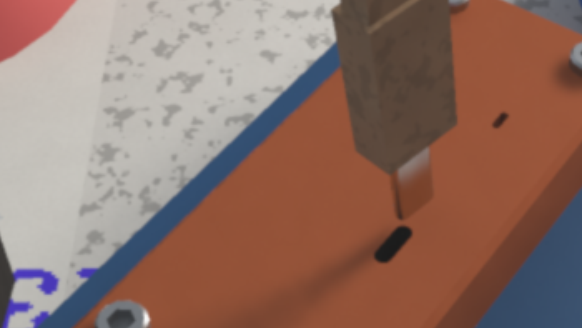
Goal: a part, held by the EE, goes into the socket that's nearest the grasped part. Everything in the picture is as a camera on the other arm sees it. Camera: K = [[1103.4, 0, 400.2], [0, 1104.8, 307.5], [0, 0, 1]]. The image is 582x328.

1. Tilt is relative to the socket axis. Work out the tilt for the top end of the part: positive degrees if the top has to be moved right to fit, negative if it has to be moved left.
+6°

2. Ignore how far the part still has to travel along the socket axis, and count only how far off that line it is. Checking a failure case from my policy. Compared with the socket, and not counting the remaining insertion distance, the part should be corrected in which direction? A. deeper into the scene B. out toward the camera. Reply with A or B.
B

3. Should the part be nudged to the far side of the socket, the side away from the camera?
No

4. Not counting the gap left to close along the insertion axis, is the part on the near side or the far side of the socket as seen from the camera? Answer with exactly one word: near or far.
far

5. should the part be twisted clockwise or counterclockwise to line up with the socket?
counterclockwise

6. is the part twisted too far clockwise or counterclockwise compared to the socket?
clockwise

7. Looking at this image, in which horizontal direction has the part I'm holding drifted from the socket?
To the right.

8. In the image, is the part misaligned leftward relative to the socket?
No
